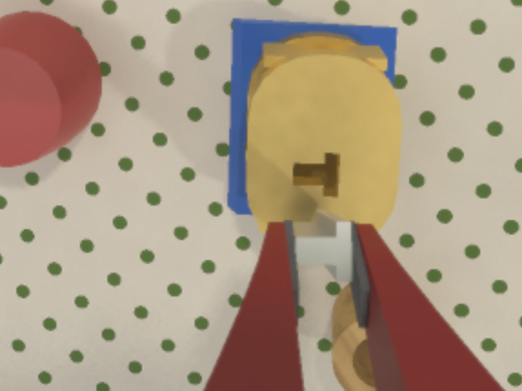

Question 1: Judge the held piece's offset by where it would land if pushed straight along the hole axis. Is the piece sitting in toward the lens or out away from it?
out

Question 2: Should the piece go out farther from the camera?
No

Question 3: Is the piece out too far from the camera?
Yes

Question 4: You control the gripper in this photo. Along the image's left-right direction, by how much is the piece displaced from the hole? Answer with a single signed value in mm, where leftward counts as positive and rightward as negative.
+5 mm

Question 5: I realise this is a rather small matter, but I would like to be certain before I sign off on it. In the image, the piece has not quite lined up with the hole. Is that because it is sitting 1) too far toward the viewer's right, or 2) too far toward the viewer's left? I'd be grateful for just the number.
2

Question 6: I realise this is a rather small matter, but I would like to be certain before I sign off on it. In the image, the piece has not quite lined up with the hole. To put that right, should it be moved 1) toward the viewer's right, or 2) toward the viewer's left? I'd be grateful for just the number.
1

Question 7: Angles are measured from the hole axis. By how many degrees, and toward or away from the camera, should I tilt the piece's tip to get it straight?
24 degrees, toward the camera.
